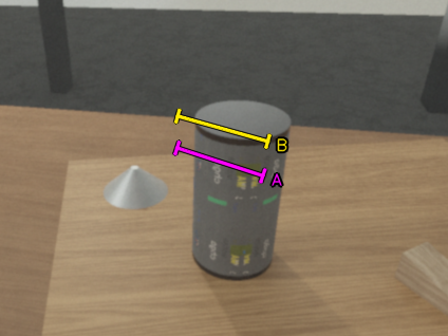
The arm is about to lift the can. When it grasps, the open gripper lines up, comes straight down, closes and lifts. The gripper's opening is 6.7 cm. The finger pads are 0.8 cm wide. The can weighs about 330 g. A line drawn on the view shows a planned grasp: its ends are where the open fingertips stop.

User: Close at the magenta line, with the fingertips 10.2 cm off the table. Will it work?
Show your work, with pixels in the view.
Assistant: Open fingertips: (177, 147) and (262, 175)
Way in: clear.
The fingers overlap it by 2.0 cm from their tips.
They meet a corner or a slope.
That's too steep for friction to hold.
Answer: No.
